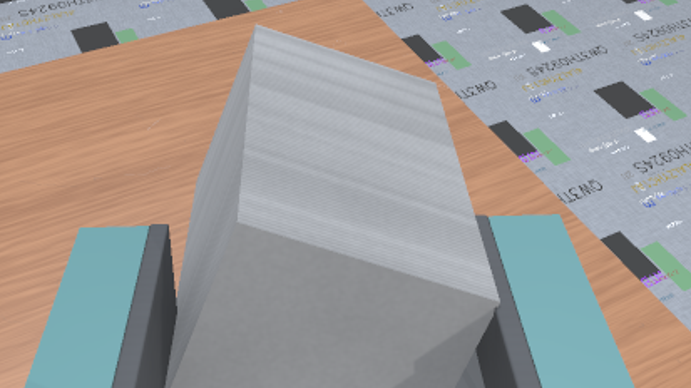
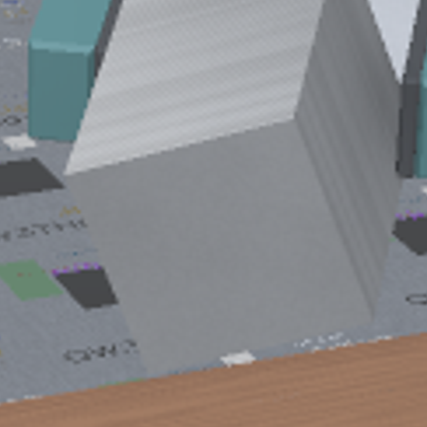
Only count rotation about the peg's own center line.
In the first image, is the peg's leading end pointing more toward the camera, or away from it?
away

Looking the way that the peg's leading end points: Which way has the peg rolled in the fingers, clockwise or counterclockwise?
clockwise

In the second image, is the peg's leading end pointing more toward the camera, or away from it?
toward
